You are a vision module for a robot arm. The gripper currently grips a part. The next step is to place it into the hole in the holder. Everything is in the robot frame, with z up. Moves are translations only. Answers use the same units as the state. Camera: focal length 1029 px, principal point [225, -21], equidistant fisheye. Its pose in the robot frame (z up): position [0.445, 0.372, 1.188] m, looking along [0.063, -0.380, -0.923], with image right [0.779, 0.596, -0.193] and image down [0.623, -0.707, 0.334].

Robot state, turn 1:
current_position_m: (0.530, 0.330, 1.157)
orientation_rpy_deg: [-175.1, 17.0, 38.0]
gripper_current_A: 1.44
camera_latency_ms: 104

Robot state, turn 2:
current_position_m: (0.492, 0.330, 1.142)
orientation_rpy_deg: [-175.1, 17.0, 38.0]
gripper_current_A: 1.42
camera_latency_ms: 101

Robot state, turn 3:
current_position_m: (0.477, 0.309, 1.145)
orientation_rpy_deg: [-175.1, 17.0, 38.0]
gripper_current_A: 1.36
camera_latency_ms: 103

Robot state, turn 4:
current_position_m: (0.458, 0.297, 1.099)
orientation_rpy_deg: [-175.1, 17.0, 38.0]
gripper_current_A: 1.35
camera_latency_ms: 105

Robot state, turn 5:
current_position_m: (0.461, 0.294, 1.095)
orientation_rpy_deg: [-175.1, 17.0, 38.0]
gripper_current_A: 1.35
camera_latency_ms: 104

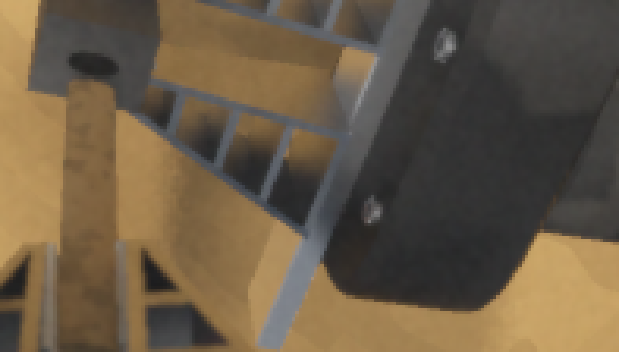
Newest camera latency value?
104 ms

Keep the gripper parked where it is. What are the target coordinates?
(0.461, 0.294, 1.095)

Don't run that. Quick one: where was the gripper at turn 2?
(0.492, 0.330, 1.142)
